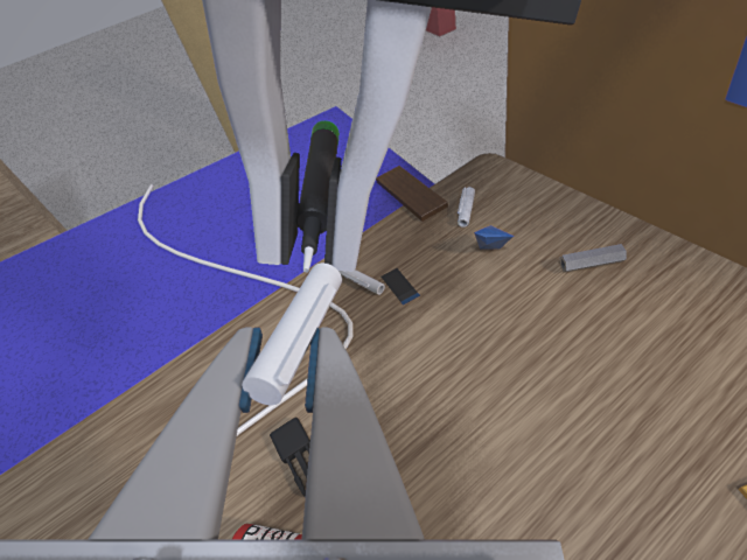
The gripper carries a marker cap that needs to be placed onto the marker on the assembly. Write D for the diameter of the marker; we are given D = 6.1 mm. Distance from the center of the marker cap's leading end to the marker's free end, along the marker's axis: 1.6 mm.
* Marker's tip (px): (306, 270)
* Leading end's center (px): (326, 275)
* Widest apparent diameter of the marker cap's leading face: 32 px
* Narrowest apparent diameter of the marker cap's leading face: 23 px
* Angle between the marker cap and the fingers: 19°
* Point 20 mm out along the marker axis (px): (299, 318)
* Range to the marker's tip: 14.9 cm
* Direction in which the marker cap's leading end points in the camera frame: [0.26, -0.61, 0.74]
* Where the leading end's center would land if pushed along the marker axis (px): (327, 272)
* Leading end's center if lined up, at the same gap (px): (305, 273)
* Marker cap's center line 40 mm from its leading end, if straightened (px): (316, 384)
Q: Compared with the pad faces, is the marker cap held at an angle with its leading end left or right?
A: Right
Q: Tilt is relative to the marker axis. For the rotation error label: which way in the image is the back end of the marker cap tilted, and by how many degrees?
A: Left, 16°
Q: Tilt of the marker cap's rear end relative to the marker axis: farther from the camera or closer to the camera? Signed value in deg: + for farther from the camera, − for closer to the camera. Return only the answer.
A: -4
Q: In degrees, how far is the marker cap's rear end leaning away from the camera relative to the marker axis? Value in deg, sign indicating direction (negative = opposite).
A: -4
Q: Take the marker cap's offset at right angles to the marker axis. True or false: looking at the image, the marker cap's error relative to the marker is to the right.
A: True
